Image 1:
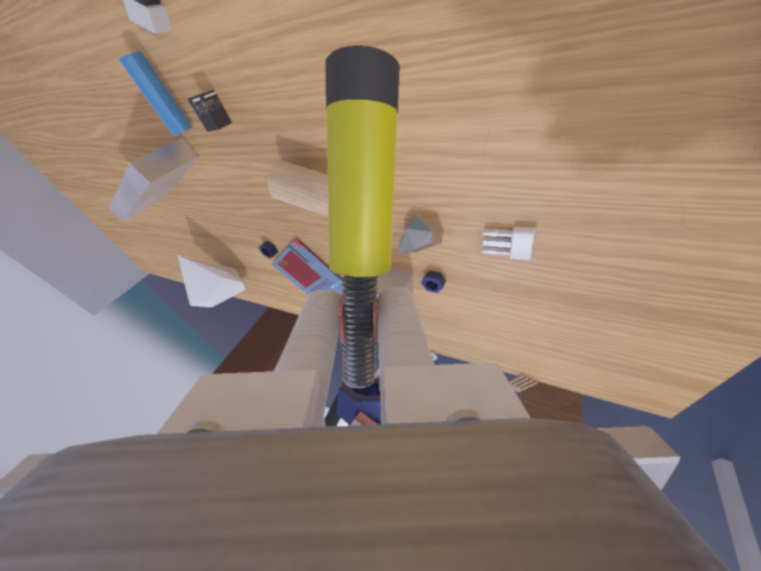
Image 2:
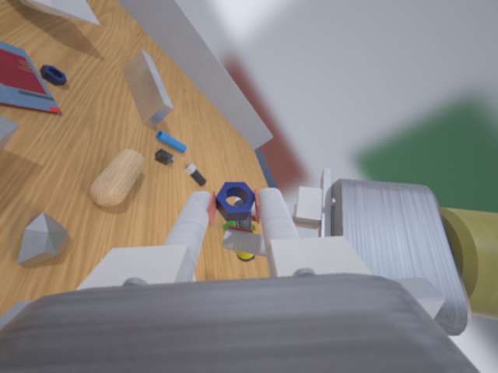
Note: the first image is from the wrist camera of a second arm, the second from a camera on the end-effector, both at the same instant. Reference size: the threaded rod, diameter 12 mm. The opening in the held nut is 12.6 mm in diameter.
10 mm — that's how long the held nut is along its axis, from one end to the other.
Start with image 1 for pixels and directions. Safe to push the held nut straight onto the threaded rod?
No. Swing the held nut's rear end 4 deg to the right and 11 deg away from the viewer, pivoting on its leading end. Shift the held nut 3.6 mm to the left and 3.3 mm toward the viewer. Then push it straight on.
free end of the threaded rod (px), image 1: [358, 378]
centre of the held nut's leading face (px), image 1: [368, 388]
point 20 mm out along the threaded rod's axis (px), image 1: [358, 425]
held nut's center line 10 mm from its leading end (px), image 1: [366, 413]
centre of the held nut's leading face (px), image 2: [234, 205]
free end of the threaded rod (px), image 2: [242, 207]
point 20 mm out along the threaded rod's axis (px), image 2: [240, 188]
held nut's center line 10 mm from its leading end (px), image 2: [236, 196]
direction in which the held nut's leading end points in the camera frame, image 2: [-0.19, 0.58, 0.79]
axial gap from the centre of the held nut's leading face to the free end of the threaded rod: 6.2 mm
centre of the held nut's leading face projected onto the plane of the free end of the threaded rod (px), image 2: [235, 210]
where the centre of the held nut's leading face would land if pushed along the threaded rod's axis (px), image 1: [368, 373]
